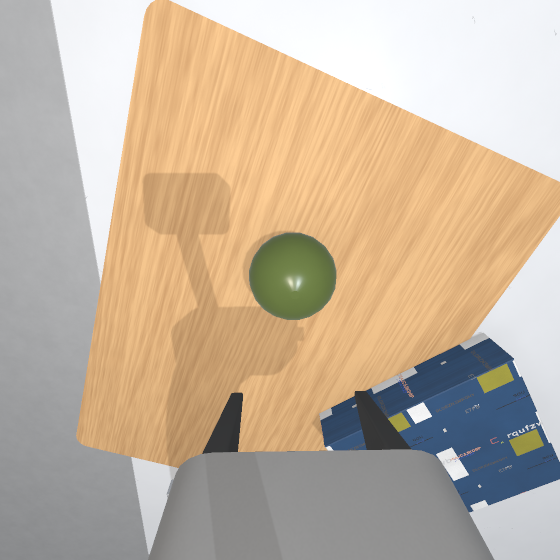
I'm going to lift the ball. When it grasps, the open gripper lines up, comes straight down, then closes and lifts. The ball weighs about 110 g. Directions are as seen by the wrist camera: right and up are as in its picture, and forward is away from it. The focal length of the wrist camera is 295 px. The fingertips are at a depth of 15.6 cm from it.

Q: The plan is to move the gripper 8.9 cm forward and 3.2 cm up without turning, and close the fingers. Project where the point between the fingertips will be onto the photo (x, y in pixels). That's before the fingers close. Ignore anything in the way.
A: (292, 313)

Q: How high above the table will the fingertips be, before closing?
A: 4.0 cm

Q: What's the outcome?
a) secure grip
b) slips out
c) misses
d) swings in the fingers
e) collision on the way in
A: b

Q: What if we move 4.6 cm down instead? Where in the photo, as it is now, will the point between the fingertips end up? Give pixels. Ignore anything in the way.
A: (298, 482)

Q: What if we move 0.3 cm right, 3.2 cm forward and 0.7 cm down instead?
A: (299, 386)

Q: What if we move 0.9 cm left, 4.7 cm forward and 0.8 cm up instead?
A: (281, 355)

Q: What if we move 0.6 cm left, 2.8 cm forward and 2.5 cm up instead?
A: (285, 337)

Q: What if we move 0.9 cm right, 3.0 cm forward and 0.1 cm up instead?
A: (310, 374)

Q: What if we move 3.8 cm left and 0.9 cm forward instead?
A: (230, 388)

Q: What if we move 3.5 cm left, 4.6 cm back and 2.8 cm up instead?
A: (213, 368)

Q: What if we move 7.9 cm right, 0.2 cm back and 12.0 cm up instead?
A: (450, 166)
